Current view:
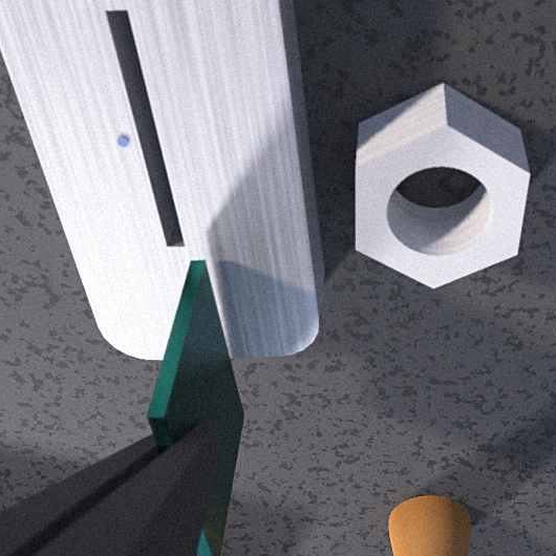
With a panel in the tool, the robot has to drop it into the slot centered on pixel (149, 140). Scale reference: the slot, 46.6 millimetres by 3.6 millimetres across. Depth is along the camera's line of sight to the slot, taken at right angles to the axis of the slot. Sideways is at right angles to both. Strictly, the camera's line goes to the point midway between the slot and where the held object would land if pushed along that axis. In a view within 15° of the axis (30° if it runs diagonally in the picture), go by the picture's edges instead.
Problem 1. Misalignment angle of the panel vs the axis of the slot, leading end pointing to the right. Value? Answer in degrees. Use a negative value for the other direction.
-1

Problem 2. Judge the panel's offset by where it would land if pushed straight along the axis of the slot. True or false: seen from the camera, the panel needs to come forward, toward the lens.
True

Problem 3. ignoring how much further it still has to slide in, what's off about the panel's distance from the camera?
it's too far

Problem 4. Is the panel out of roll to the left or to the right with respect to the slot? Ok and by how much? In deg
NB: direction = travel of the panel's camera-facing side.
0°

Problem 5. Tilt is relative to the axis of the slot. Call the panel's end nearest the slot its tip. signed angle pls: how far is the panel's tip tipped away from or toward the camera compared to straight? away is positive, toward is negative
-2°

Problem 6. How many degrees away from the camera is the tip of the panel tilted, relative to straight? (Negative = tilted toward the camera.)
-2°

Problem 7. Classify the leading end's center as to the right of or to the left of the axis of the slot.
right

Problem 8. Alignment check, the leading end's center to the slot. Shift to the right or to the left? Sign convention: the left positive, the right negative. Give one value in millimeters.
24
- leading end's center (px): [219, 343]
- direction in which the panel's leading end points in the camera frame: [-0.01, -0.68, 0.73]
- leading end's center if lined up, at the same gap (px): [146, 145]
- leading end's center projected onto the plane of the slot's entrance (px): [221, 337]
